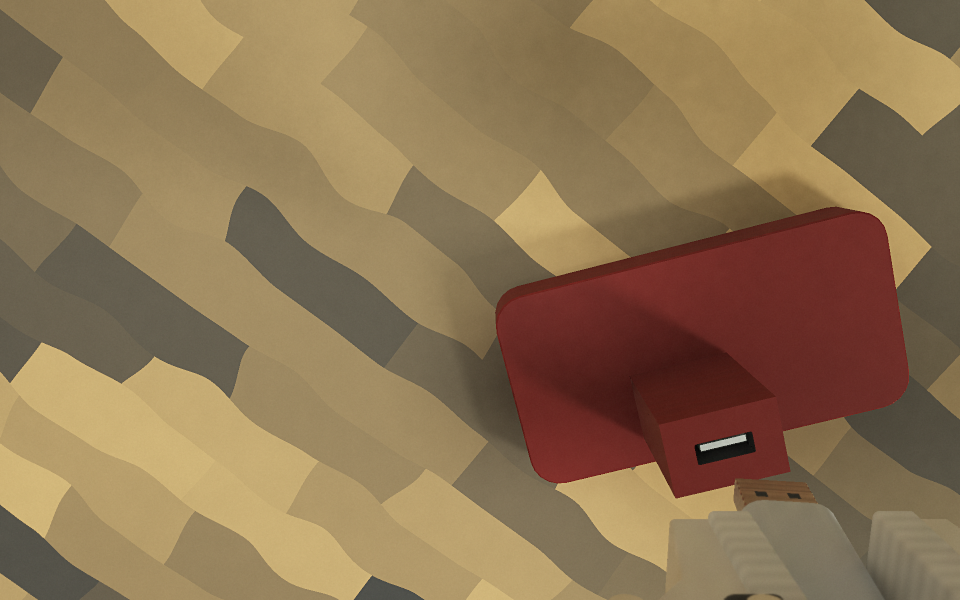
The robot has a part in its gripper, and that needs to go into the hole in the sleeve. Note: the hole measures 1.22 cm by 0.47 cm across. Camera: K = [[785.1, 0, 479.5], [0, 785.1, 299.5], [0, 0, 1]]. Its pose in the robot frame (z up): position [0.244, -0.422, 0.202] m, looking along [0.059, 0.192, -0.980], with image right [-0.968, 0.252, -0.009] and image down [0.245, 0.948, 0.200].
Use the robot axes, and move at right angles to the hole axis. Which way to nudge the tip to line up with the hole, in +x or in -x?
+x

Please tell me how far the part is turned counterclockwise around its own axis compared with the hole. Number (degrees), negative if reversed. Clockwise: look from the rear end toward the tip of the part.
-15

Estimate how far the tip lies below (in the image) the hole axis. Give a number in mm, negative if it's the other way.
-2

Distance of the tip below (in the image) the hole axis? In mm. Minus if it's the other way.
-2

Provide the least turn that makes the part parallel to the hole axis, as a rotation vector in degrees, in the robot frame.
[0, -8, 0]

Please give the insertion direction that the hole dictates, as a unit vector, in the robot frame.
[0.00, 0.00, -1.00]

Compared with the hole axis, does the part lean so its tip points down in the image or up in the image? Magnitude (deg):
up, 2°

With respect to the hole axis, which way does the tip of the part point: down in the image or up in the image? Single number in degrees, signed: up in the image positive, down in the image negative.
2

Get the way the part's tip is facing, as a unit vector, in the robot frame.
[-0.13, 0.00, -0.99]

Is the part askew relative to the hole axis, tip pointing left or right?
right

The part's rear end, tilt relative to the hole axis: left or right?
left
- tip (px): (769, 491)
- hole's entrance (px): (725, 448)
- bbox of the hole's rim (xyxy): [693, 431, 756, 465]
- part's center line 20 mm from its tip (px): (797, 553)
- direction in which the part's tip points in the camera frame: [0.14, -0.23, 0.96]
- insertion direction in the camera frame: [0.01, -0.20, 0.98]
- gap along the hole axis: 26 mm
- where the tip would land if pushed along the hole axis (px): (725, 437)
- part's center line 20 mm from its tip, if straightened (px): (816, 549)
